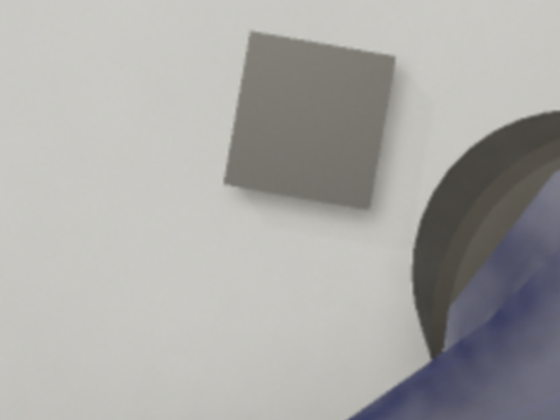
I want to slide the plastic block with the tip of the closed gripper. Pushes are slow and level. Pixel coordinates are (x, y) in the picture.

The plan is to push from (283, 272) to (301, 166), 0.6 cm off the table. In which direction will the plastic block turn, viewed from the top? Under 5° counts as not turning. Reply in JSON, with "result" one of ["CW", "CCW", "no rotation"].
{"result": "no rotation"}
